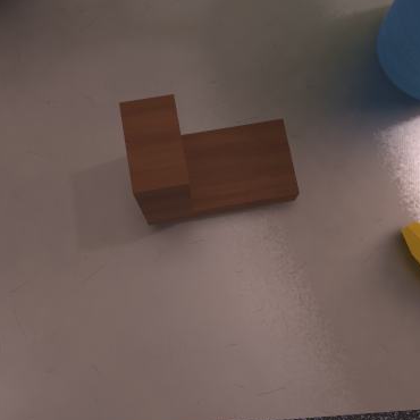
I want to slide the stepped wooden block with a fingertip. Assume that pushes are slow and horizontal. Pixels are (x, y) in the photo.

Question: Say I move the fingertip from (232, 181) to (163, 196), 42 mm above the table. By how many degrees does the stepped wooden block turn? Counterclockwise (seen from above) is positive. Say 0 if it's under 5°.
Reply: -25
